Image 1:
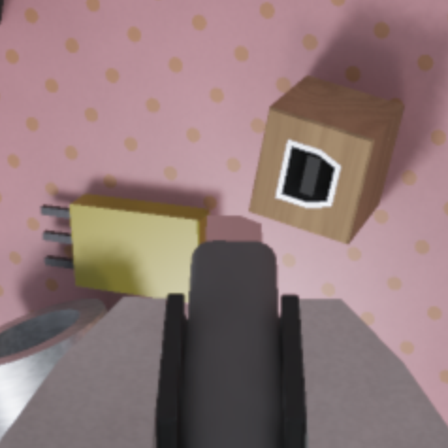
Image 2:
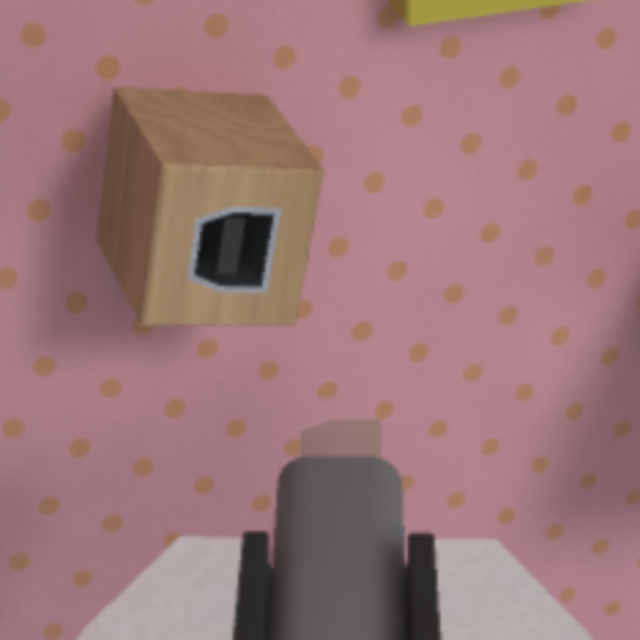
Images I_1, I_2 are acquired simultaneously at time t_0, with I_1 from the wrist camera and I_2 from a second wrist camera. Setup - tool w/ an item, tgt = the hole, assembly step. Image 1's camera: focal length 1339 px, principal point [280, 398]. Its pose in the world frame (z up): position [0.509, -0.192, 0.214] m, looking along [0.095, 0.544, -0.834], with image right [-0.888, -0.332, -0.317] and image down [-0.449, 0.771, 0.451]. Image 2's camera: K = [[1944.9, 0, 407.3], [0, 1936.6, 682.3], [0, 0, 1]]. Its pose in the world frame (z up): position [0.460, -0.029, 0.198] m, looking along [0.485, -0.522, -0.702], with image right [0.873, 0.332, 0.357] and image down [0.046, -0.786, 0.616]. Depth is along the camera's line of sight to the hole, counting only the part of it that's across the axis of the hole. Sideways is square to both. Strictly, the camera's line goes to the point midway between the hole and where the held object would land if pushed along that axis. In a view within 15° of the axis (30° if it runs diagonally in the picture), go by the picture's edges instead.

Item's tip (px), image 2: [340, 456]
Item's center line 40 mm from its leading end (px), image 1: [232, 414]
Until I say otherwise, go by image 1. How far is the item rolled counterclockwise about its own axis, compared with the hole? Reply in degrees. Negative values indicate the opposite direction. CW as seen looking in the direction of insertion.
10
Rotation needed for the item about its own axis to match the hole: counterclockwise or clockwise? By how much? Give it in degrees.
Clockwise, 10°
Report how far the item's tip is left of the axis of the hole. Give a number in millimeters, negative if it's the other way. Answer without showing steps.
-0.8
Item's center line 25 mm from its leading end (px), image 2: [338, 600]
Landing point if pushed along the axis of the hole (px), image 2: [227, 276]
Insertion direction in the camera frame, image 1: [0.32, -0.45, 0.83]
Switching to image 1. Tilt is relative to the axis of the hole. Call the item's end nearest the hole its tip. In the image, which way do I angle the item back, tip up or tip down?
Tip down
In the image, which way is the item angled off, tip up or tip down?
Tip up
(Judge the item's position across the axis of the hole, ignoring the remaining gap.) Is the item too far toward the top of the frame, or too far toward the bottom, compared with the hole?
Too far toward the top
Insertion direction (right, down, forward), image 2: [-0.36, -0.62, 0.70]
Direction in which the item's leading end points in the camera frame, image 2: [-0.02, -0.57, 0.82]
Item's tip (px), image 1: [234, 241]
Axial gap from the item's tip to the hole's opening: 36.0 mm
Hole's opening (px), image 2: [233, 249]
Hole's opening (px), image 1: [308, 177]
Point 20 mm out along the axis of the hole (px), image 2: [293, 343]
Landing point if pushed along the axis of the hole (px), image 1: [313, 160]
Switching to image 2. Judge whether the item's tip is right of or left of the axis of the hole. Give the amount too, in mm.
Left, 2.0 mm
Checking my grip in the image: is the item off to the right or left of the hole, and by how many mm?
Left, 2.0 mm
